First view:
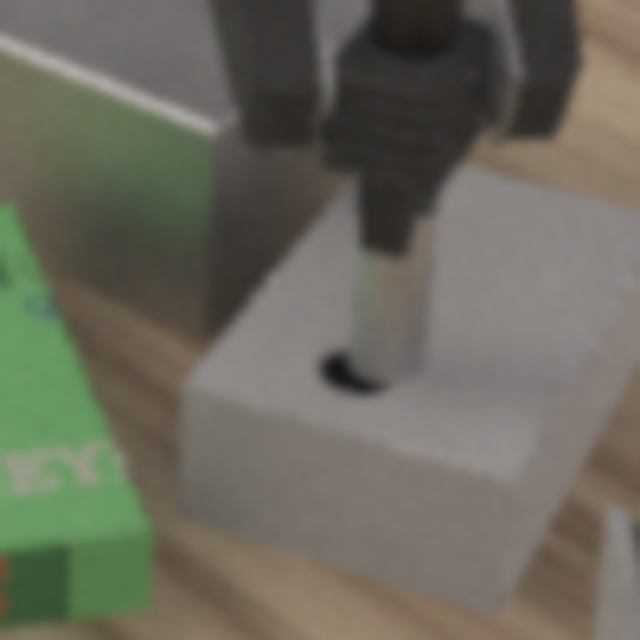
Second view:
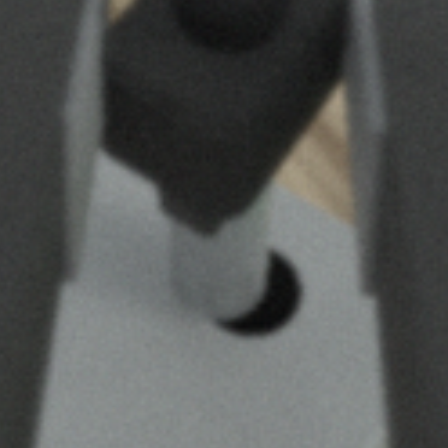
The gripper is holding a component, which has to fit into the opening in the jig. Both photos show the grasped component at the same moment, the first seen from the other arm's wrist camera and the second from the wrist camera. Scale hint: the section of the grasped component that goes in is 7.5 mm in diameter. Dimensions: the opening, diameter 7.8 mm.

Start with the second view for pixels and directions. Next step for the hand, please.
Tilt the component's upper end 2° to the far side, pivoting on its tip. Shift the component 2.7 mm right. Then guide it straight in.
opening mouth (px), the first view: x=358, y=371
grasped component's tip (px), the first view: x=387, y=363
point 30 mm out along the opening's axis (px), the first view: x=382, y=102
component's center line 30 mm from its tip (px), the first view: x=409, y=88
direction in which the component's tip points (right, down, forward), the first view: [-0.04, 0.89, 0.46]
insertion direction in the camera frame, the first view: [-0.05, 0.87, 0.49]
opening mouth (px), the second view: x=250, y=289
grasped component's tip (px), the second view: x=217, y=277
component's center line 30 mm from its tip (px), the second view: x=227, y=49
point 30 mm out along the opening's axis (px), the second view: x=264, y=50
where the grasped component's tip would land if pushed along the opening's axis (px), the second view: x=216, y=284
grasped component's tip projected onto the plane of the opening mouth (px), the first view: x=386, y=372
